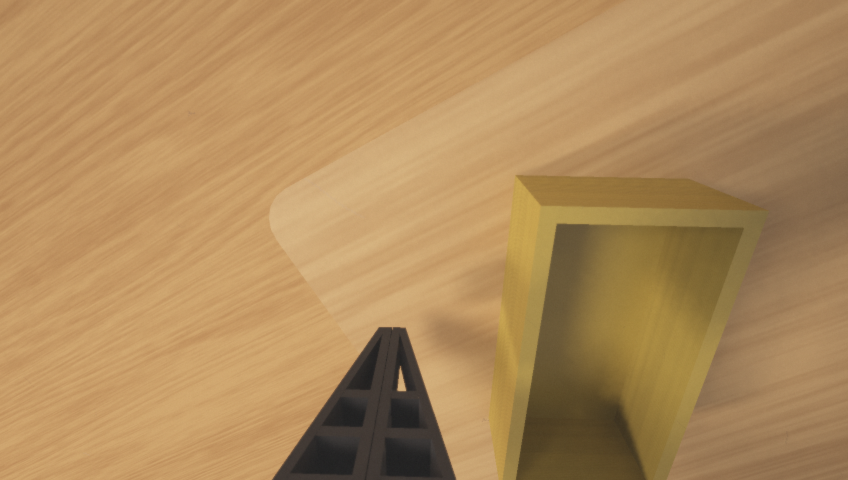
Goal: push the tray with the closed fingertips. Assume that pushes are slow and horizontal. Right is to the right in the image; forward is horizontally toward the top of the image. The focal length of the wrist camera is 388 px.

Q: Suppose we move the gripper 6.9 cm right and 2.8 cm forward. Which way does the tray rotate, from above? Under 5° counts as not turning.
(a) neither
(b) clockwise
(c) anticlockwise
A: b
